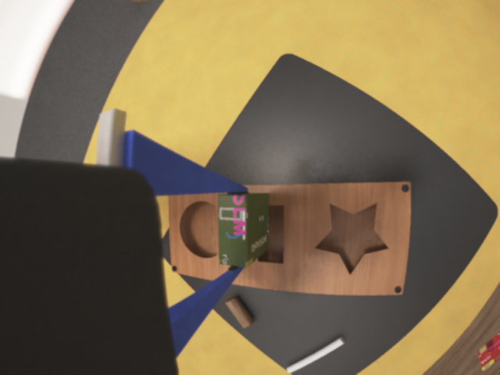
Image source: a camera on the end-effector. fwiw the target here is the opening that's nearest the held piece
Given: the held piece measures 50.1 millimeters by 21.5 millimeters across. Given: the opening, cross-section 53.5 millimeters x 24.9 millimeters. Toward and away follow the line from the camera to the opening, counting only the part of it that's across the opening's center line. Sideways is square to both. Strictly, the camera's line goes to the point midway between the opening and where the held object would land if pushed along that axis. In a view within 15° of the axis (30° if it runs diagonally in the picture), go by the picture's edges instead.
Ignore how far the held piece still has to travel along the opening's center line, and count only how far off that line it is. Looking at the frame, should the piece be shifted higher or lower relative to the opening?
Lower

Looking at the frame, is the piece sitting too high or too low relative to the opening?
Too high

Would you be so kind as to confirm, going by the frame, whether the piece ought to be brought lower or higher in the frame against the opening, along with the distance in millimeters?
Lower, 16.8 mm

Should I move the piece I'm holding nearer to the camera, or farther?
I should move it nearer.

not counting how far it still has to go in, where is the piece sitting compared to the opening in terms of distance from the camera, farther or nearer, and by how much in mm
farther, 4.6 mm

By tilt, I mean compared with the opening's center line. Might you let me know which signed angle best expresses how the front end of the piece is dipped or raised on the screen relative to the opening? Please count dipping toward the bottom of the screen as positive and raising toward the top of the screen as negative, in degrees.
-1.8°
